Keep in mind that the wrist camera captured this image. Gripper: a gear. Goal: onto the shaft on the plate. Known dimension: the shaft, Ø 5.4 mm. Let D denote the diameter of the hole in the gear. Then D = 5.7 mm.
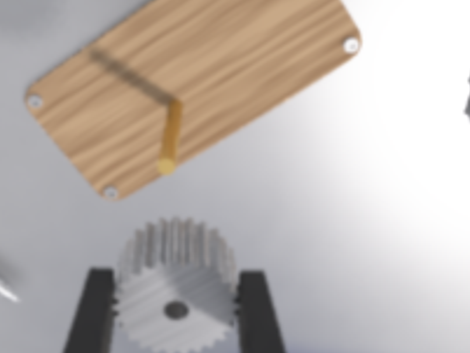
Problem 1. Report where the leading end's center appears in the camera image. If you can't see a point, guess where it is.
(177, 264)
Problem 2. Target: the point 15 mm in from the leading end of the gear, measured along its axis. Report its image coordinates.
(176, 304)
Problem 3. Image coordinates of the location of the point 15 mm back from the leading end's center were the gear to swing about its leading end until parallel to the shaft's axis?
(172, 304)
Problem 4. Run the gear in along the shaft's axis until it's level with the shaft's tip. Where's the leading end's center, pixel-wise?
(185, 174)
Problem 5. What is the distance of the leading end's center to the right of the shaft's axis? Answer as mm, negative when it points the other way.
6.0
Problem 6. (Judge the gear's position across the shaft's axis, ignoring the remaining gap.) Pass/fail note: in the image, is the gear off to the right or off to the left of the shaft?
Off to the right
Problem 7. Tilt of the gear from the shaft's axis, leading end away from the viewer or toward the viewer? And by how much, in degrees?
Away, 1°
